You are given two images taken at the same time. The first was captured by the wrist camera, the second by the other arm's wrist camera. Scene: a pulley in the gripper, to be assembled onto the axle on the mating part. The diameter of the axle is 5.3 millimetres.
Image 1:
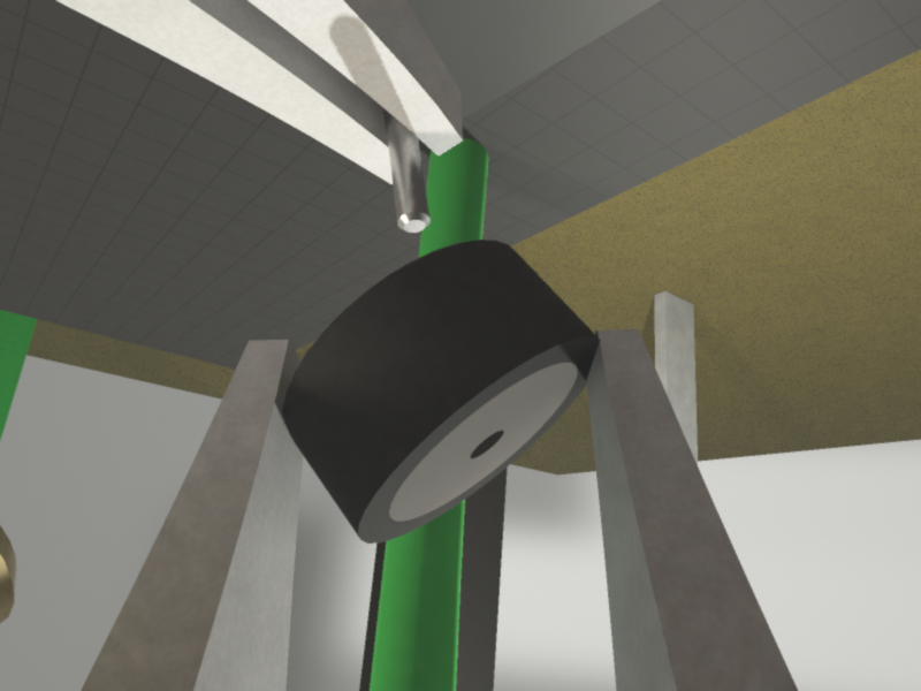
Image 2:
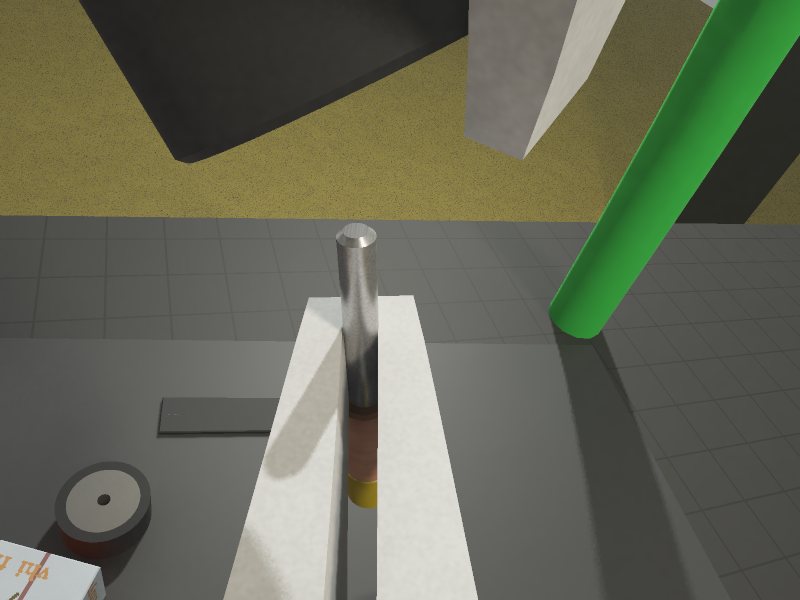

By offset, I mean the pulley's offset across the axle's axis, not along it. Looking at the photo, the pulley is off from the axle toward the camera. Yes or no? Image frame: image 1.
Yes
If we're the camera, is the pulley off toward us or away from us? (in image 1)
toward us
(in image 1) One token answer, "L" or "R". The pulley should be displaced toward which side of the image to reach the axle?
R
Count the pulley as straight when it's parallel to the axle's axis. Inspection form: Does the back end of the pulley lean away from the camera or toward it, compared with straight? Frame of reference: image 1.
The back end leans 2° toward the camera.
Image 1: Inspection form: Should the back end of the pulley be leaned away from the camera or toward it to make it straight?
The back end should be leaned 2° away from the camera.
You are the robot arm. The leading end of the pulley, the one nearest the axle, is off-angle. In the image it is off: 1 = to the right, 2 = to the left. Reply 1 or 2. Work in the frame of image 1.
2
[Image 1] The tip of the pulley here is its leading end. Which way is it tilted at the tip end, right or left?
left
